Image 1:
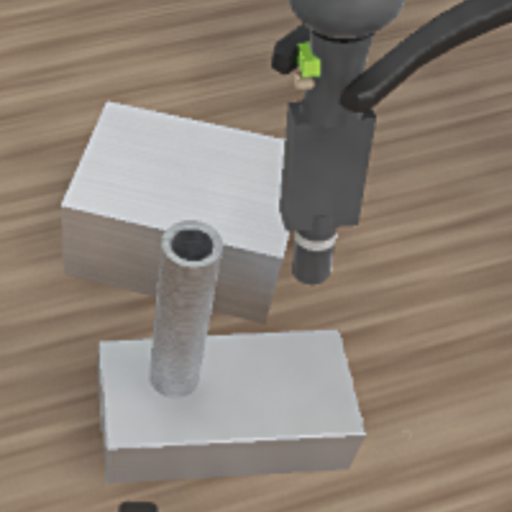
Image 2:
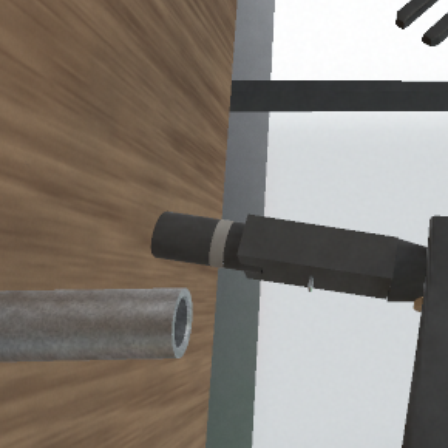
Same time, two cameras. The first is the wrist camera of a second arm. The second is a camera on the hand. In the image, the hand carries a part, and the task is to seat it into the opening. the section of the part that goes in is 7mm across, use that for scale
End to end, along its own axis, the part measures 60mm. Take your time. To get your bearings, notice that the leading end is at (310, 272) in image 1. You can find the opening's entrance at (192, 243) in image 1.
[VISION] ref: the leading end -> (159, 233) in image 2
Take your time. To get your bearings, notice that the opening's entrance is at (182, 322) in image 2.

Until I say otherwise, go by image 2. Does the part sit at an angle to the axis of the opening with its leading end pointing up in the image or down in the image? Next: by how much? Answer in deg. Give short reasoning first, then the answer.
Leading end at (159, 233)
30 mm back along its center line: (357, 264)
If it were straight, that would be at (359, 231)
The difference has a component of 32.2 px down in the image
At about 6.73 px/mm, that's 32.2 / 6.73 = 4.8 mm
Its tail end leans asin(4.8 / 30) = 9° that way, so its leading end points up in the image
So: up, 9°
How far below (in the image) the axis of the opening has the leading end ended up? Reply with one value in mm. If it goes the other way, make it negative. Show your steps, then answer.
Leading end at (159, 233), opening at (182, 322)
Gap along the axis ≈ 0.7 mm
Pushed straight in, it lands at (155, 234)
Its miss has a component of 89.0 px up in the image
Scale that way ≈ 6.49 px/mm
Offset = 89.0 / 6.49 = 13.7 mm
So: -13.7
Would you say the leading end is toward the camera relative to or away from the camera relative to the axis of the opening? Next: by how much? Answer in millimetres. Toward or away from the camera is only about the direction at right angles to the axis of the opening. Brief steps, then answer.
Image 2: leading end at (159, 233), opening at (182, 322)
Image 1: leading end at (310, 272), opening at (192, 243)
Let g be the gap along the axis, d the offset away from image 2's camera, and s the offset downward in image 2
s ≈ -13.7 mm
In image 2 it looks -4.4 mm out along the axis: 0.96 g + 0.28 d + 0.02 s = -4.4
In image 1 it looks 22.0 mm across the axis (right is positive): -0.88 d - 0.47 s = 22.0
Solving: g = 0.9 mm, d = -17.7 mm
So: toward, 17.7 mm
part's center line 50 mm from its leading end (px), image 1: (342, 25)
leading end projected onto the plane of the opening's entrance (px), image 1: (310, 274)
